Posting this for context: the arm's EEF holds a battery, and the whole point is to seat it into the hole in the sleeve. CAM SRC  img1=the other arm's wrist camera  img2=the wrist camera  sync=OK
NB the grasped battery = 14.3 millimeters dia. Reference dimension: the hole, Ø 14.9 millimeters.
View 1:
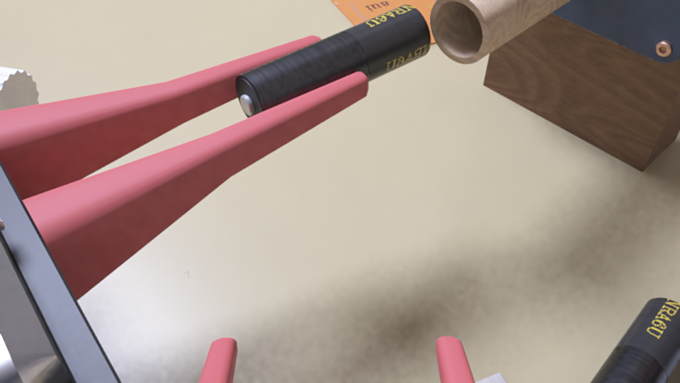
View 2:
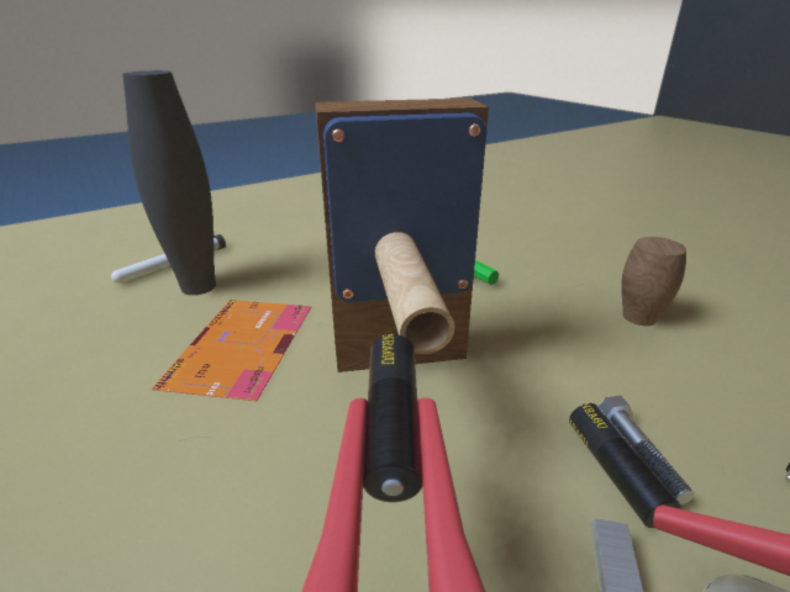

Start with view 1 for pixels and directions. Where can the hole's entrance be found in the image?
(458, 30)
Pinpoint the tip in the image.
(414, 30)
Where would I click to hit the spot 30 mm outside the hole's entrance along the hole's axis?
(376, 79)
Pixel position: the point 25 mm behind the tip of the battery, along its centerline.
(336, 65)
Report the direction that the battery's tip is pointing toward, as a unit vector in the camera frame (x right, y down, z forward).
[0.81, -0.44, 0.39]
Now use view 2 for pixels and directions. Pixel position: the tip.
(392, 351)
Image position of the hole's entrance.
(427, 331)
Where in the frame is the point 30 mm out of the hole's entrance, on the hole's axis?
(451, 392)
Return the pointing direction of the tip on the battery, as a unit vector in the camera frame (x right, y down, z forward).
[-0.01, -0.54, 0.84]
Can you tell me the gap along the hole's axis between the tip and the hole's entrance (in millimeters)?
2.4
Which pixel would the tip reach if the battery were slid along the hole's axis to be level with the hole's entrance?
(391, 346)
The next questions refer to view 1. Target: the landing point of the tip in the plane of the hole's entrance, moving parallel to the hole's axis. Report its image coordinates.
(420, 27)
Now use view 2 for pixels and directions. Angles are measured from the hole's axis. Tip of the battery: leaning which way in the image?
Right
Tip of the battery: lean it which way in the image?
Left
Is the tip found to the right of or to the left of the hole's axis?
Left
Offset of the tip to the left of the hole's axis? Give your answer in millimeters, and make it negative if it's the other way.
12.8
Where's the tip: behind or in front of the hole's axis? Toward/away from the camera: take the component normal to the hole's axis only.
Behind
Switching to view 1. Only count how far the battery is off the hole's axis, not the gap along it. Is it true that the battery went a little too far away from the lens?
Yes
